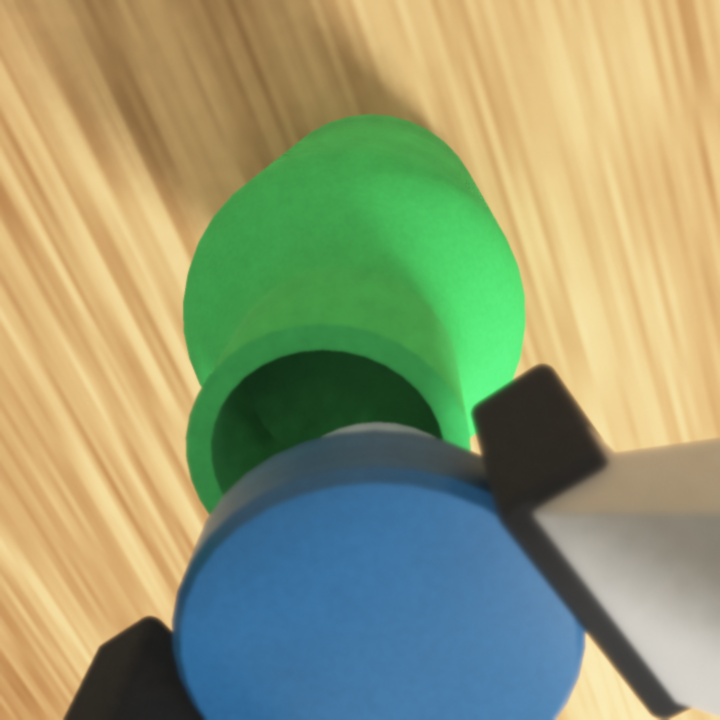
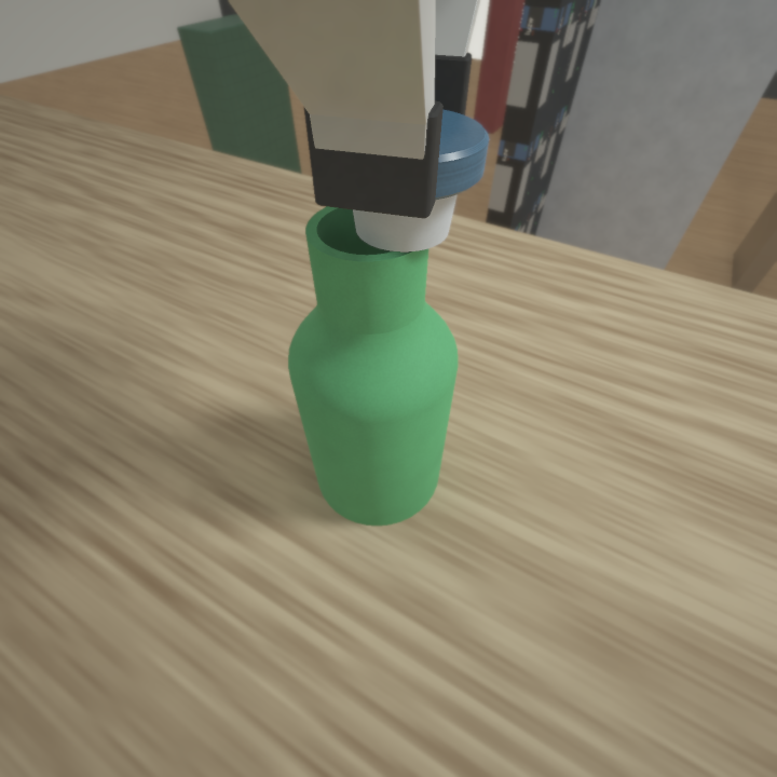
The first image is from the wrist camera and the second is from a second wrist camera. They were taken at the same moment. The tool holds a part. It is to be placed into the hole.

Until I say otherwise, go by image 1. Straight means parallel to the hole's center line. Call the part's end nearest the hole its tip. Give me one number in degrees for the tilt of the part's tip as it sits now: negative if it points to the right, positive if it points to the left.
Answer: +1.5°

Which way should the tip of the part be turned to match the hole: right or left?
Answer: Right

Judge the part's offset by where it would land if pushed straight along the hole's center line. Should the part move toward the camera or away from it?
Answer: toward

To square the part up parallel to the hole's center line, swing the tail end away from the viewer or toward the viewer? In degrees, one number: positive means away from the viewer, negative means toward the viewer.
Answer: 1.4
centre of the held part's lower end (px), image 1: (378, 515)
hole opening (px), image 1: (327, 459)
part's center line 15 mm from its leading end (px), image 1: (377, 597)
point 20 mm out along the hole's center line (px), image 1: (306, 567)
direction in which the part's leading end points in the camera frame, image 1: [0.02, -0.36, 0.93]
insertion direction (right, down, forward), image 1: [0.05, -0.38, 0.92]
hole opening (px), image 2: (368, 226)
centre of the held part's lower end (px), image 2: (402, 228)
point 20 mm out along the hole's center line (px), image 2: (364, 144)
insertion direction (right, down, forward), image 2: [-0.01, 0.65, 0.76]
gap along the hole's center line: 1 mm
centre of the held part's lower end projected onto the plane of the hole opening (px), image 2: (402, 230)
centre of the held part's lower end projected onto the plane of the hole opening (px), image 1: (378, 512)
